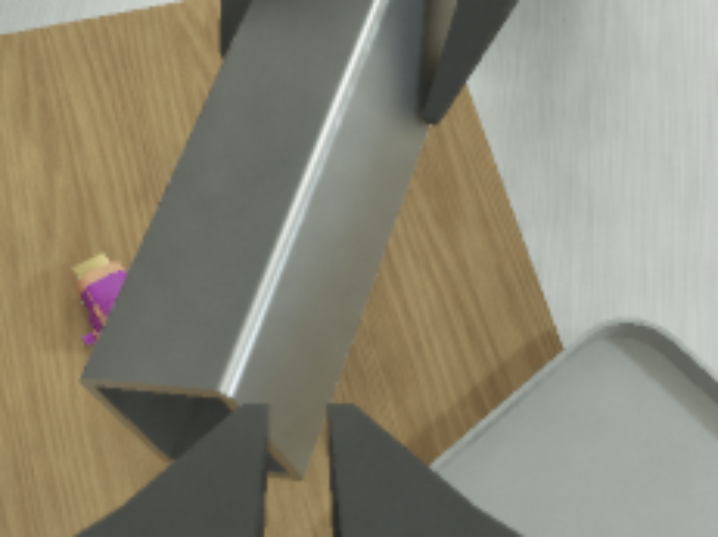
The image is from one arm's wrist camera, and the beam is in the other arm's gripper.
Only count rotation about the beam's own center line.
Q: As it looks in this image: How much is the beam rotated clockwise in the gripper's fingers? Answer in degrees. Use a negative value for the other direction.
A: -27
